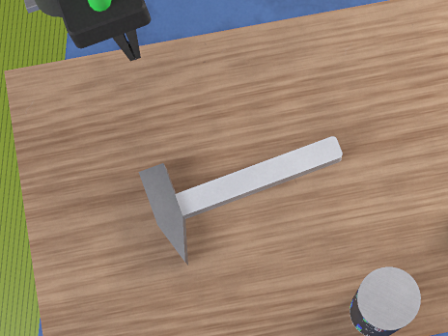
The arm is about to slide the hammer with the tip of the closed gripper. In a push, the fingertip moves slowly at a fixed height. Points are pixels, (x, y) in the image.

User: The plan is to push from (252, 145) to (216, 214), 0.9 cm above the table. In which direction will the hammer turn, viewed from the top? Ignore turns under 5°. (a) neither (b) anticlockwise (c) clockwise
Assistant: c
